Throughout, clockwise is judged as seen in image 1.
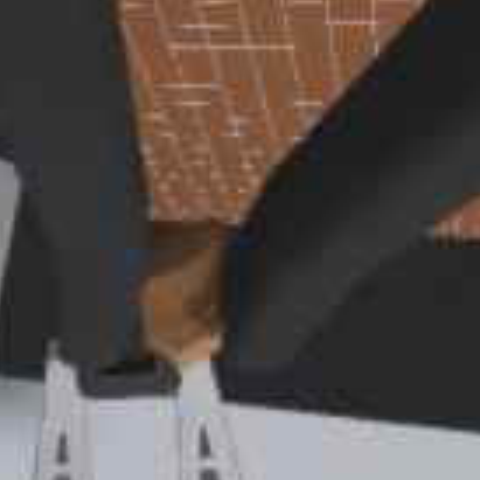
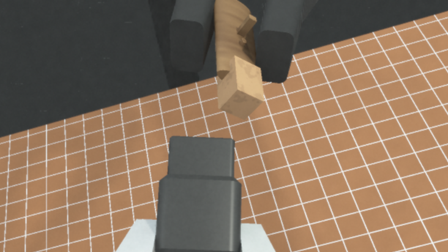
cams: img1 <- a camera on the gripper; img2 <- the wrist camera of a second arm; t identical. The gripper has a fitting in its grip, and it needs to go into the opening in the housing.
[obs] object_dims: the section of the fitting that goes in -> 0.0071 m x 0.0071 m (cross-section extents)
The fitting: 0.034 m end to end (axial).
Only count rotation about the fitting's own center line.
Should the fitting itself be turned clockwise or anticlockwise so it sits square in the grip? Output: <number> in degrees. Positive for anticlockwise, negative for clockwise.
-32
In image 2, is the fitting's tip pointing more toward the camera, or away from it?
toward
